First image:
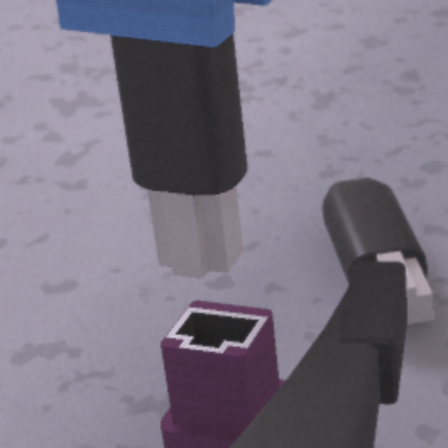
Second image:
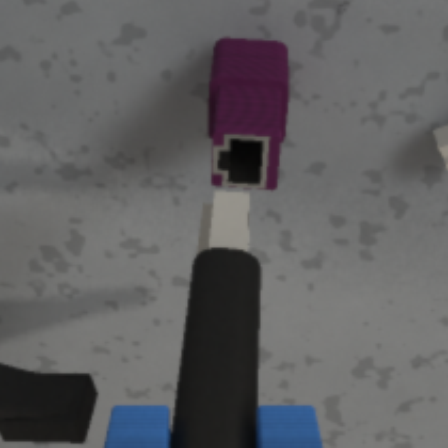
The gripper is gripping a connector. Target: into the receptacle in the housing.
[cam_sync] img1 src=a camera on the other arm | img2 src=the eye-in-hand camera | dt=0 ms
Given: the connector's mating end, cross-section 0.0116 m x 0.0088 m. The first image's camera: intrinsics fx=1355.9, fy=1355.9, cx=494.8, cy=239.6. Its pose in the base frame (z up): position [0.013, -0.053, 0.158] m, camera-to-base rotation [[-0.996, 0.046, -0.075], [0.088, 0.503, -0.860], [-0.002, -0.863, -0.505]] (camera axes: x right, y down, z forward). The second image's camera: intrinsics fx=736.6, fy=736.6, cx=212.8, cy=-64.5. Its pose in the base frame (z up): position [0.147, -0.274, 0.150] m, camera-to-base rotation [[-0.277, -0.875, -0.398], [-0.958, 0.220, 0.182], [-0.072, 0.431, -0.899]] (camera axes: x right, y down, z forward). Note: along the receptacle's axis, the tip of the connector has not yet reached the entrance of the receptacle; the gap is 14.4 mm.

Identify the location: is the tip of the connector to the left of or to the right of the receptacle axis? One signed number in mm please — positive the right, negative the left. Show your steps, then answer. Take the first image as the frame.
Leading end at [201, 259], receptacle at [217, 327]
Gap along the axis ≈ 14.4 mm
Pushed straight in, it lands at [211, 334]
Its miss has a component of 6.8 px to the left
Scale that way ≈ 6.2 px/mm
Offset = 6.8 / 6.2 = 1.1 mm
So: -1.1
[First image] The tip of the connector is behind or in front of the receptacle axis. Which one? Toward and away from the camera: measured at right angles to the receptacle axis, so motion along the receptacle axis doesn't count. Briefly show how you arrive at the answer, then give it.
The first image: leading end at [201, 259], receptacle at [217, 327]
The second image: leading end at [231, 213], receptacle at [245, 161]
Let g be the gap along the axis, d the offset away from the first image's camera, and s the offset to the right in the first image
s ≈ -1.1 mm
In the first image it looks 11.0 mm out along the axis: 0.84 g + 0.55 d = 11.0
In the second image it looks -2.1 mm across the axis (right is positive): 0.9 d + 0.44 s = -2.1
Solving: g = 14.3 mm, d = -1.8 mm
So: in front
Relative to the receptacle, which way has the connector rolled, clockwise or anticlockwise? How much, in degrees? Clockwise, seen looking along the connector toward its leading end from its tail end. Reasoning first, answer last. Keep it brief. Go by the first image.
Across its leading end, its midline runs from [167, 255] to [236, 263]
Matched to the receptacle, that would run from [167, 255] to [235, 263]
So it's rolled about 2° anticlockwise
So: anticlockwise, 2°
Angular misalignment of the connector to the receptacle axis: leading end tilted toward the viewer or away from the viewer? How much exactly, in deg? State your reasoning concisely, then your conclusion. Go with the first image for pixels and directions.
Leading end at [201, 259]
30 mm back along its center line: [179, 86]
If it were straight, that would be at [179, 85]
The difference has a component of 0.8 px toward the viewer
At about 2.69 px/mm, that's 0.8 / 2.69 = 0.3 mm
Its tail end leans asin(0.3 / 30) = 1° that way, so its leading end points away from the viewer
So: away, 1°
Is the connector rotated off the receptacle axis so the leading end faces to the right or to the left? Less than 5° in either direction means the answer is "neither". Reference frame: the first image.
neither
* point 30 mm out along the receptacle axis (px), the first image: [196, 166]
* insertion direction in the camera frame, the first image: [0.00, 0.86, 0.51]
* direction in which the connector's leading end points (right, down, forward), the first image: [0.00, 0.86, 0.51]
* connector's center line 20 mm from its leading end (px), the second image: [224, 306]
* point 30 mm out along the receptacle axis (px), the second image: [239, 285]
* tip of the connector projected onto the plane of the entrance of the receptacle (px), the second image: [235, 160]
